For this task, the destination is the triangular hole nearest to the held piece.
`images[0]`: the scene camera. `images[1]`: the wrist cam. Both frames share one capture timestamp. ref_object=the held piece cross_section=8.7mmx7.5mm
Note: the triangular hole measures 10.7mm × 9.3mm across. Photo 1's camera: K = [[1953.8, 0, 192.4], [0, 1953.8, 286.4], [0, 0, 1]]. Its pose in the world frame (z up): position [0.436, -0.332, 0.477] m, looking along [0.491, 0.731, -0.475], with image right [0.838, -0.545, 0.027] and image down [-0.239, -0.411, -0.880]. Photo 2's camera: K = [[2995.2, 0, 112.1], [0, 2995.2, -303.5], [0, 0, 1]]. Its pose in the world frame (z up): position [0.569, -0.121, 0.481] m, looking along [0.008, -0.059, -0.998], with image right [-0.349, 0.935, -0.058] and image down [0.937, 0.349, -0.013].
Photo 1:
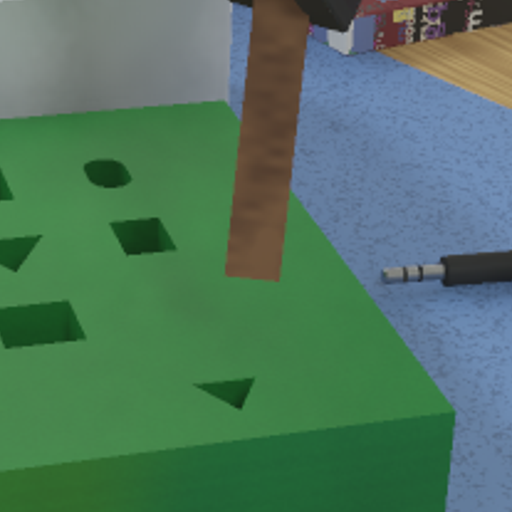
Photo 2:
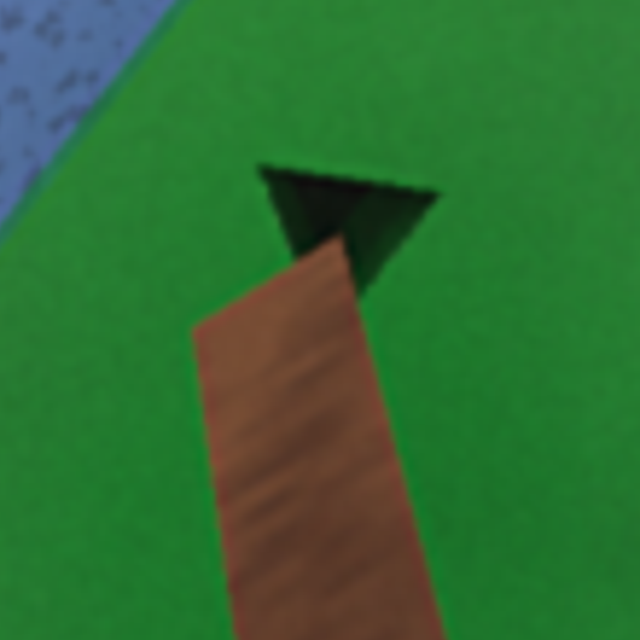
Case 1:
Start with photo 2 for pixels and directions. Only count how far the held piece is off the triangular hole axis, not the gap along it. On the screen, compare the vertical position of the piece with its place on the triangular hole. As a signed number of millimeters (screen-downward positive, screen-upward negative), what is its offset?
+0.8 mm
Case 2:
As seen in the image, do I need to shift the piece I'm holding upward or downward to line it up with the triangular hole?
upward
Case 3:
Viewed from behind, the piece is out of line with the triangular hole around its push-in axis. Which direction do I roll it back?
Clockwise
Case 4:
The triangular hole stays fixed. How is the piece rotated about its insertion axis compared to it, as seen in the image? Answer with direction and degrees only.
counterclockwise 41 degrees
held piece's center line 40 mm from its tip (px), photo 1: x=279, y=22
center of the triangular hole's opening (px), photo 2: x=341, y=232
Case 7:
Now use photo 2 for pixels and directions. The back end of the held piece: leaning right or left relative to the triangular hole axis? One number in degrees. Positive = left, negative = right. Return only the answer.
-5
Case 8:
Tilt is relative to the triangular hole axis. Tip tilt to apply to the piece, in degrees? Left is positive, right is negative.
-5°
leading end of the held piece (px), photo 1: x=252, y=275
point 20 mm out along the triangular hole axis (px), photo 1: x=234, y=282
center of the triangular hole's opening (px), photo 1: x=229, y=390
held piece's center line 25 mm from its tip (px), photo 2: x=349, y=583
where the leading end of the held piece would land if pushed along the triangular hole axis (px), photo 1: x=246, y=393
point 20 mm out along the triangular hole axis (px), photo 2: x=349, y=298
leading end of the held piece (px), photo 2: x=292, y=321
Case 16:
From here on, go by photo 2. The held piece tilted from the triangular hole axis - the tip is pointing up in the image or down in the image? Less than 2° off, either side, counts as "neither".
up
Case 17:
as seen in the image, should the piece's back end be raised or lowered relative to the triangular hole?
it should be raised.
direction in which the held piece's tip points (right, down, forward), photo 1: [-0.10, 0.97, 0.24]
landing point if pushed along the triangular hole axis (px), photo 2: x=291, y=245
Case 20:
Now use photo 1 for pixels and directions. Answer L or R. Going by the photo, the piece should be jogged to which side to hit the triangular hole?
L
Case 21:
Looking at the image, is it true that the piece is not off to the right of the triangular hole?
No
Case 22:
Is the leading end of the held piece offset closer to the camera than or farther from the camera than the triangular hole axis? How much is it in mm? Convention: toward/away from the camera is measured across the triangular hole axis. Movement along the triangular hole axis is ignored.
closer, 0.9 mm
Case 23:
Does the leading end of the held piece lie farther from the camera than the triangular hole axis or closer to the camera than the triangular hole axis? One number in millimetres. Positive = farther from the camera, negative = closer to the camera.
-0.9
